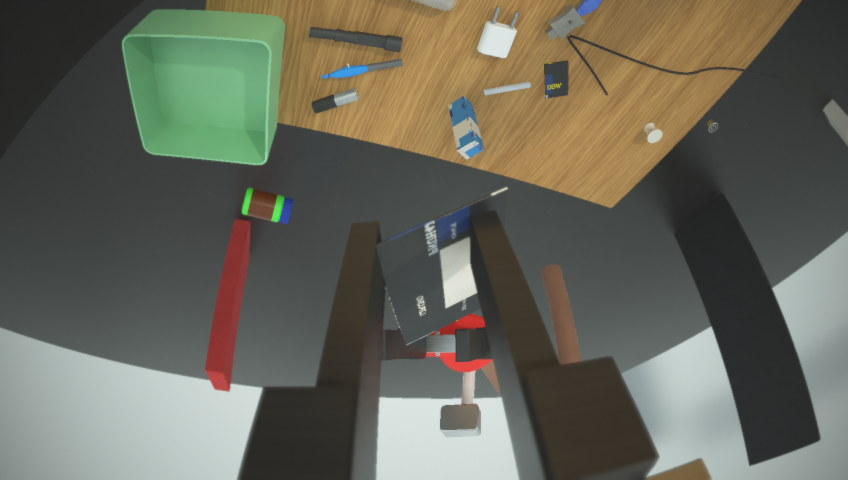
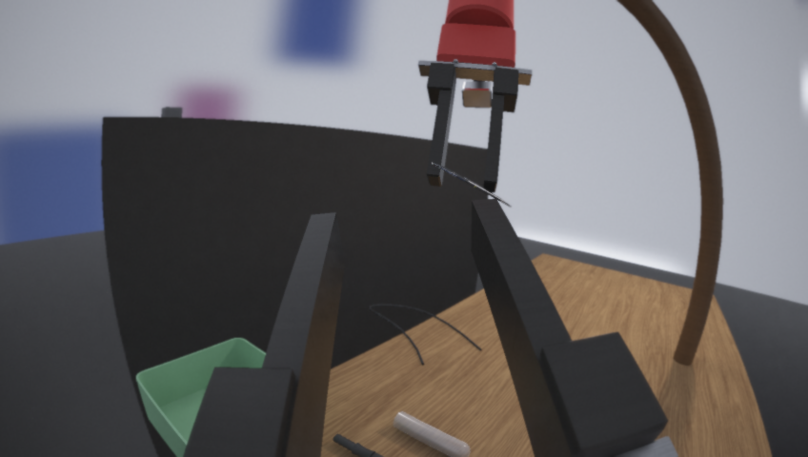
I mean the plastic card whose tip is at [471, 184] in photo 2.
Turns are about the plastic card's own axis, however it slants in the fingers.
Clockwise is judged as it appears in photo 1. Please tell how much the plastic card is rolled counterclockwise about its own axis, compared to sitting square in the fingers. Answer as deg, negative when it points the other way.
22

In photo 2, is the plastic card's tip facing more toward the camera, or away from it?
toward

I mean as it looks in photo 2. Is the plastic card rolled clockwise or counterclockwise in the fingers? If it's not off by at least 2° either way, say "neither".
clockwise

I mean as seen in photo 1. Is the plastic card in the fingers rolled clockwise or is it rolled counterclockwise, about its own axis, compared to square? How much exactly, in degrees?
22° counterclockwise

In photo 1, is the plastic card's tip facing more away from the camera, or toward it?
away

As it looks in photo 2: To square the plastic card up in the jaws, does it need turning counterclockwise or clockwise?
counterclockwise
